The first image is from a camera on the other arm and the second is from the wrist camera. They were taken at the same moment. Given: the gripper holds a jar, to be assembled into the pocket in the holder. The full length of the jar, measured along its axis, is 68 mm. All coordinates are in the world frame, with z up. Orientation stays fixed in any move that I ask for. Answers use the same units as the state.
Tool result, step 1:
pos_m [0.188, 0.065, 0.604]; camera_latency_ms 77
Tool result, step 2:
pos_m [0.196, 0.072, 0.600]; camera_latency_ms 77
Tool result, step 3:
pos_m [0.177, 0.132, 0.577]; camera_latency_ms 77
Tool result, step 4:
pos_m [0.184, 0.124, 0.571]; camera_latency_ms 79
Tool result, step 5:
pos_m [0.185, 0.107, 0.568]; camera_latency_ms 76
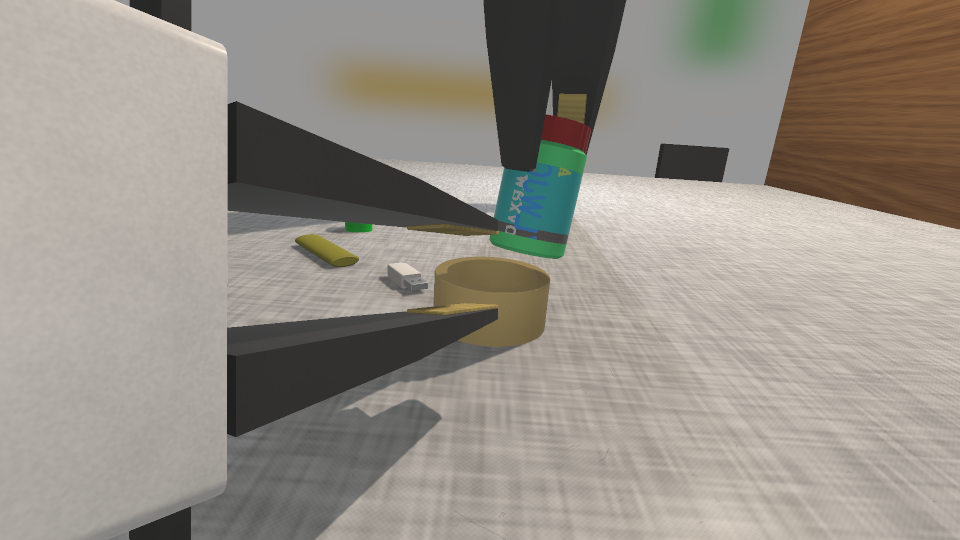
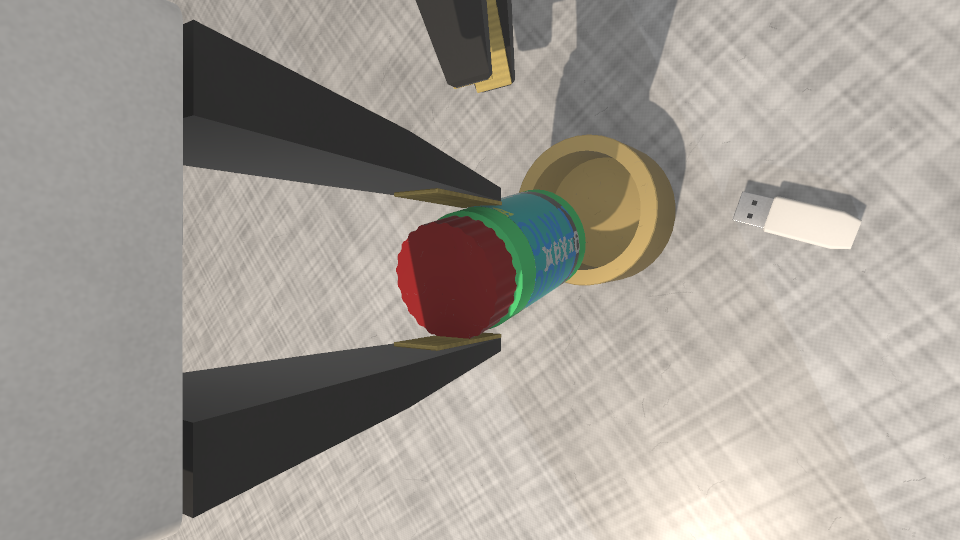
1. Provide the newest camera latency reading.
76 ms

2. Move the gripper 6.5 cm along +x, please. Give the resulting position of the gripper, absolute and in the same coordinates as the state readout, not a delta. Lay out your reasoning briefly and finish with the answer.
Now at [0.185, 0.107, 0.568]
Move by [0.065, 0.000, 0.000]
x: 0.185 + 0.065 = 0.250
y: 0.107 + 0.000 = 0.107
z: 0.568 + 0.000 = 0.568
Answer: [0.250, 0.107, 0.568]

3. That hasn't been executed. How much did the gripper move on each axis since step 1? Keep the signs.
[-0.003, 0.042, -0.036]
